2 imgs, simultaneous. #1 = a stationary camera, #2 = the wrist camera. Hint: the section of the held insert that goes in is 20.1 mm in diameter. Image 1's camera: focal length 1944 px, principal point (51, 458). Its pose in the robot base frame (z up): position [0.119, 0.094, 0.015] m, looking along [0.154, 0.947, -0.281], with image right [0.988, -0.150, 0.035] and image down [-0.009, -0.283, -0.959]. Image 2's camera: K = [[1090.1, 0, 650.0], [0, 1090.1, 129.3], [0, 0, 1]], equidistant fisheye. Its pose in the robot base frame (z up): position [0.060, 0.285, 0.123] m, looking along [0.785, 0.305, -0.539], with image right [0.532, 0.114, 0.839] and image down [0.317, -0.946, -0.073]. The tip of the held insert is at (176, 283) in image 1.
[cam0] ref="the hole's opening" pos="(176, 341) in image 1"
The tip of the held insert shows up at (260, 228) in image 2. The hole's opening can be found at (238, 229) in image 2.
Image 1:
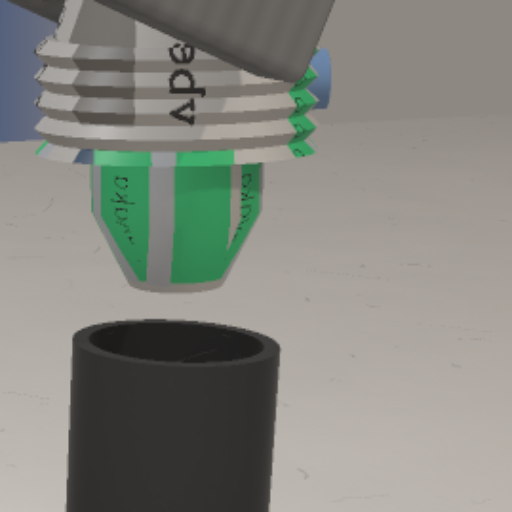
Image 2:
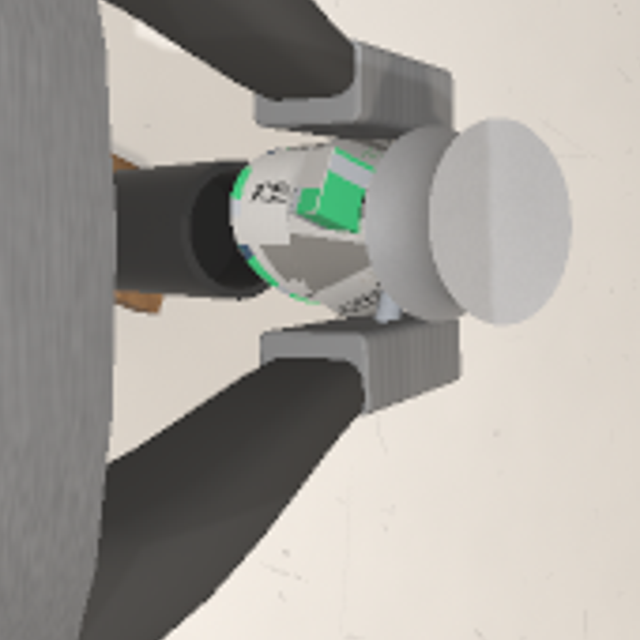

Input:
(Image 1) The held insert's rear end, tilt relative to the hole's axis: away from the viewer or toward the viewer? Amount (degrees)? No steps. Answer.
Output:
1° toward

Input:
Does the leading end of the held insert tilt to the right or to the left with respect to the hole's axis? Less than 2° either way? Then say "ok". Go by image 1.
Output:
Right

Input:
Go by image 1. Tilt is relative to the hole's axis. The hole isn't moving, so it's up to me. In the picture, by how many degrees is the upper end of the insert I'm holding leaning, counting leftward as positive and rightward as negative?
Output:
3°
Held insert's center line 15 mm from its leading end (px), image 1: (176, 155)
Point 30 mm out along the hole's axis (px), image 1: (190, 86)
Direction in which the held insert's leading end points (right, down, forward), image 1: [0.01, 0.95, 0.30]
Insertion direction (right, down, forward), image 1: [-0.04, 0.96, 0.28]
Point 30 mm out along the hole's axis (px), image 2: (349, 228)
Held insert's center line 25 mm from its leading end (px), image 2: (350, 226)
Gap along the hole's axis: 7.1 mm
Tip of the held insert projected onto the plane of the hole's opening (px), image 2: (237, 228)
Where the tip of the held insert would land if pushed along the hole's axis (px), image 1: (173, 341)

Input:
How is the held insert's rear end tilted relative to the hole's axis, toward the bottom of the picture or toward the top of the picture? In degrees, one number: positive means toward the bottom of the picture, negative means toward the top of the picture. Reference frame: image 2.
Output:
0
